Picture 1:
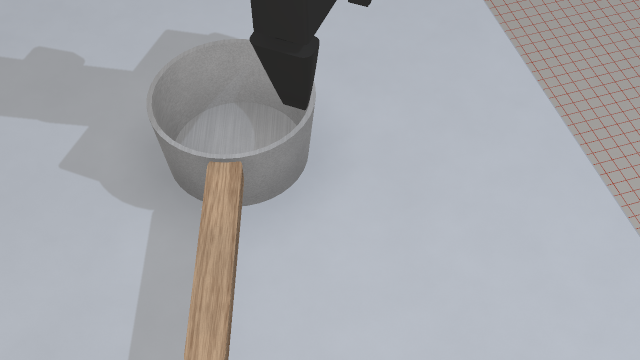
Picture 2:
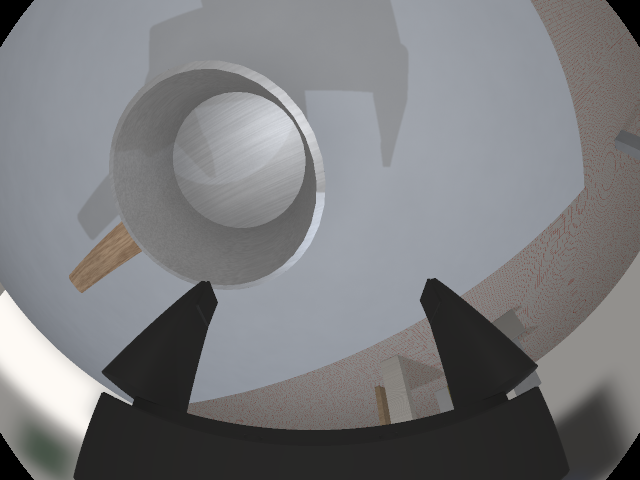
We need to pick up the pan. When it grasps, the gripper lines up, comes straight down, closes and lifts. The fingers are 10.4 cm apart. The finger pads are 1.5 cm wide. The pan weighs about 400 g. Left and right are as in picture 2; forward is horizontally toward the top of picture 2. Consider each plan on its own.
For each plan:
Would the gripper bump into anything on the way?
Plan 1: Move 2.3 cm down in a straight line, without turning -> Yes
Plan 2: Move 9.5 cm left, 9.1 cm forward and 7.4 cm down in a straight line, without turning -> Yes
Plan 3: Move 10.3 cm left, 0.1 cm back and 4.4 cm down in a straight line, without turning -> Yes
